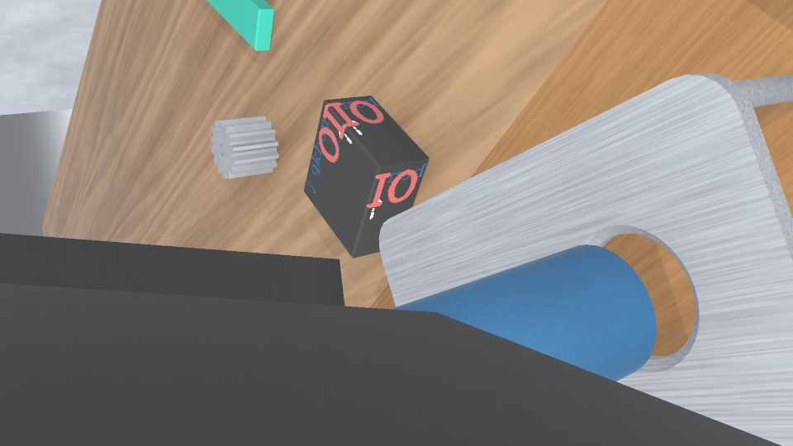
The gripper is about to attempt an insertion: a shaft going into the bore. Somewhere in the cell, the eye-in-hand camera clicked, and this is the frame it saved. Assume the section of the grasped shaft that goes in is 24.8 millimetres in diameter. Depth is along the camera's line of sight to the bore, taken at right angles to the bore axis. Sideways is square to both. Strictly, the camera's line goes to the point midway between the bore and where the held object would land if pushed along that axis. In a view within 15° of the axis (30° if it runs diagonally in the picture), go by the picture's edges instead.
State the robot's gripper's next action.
Move the shaft 1.3 mm further from the camera. Then slide it straight in.
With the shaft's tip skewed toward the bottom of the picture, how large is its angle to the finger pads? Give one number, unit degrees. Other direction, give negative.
-1.8
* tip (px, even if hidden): x=605, y=307
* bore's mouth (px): x=629, y=299
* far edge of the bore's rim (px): x=585, y=316
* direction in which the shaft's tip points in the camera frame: [0.82, -0.21, 0.54]
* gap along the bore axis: 8.5 mm
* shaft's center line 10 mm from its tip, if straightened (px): x=568, y=321
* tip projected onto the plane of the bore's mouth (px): x=634, y=296
